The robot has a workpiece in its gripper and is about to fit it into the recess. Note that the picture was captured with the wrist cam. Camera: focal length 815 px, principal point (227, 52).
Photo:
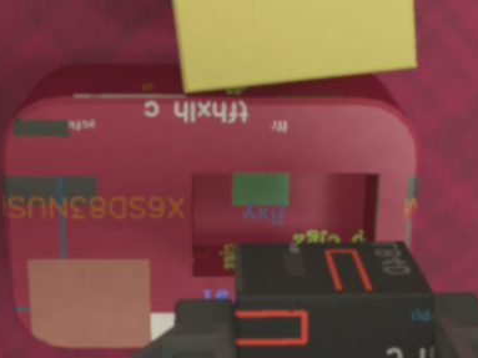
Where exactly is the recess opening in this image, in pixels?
(284, 225)

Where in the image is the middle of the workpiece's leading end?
(318, 284)

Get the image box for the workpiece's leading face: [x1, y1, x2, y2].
[236, 242, 400, 326]

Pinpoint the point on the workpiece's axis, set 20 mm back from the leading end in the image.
(334, 344)

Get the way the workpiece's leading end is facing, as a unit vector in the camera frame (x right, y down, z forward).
[-0.01, -0.15, 0.99]

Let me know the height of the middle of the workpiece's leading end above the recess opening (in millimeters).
13 mm

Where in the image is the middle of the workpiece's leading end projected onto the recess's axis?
(291, 262)

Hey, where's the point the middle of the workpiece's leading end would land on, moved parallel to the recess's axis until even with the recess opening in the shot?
(309, 246)

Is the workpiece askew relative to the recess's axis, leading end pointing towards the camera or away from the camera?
Away

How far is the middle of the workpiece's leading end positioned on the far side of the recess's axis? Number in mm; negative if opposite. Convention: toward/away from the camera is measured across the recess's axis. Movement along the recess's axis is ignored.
5

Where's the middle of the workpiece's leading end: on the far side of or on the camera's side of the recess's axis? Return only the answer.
Far side
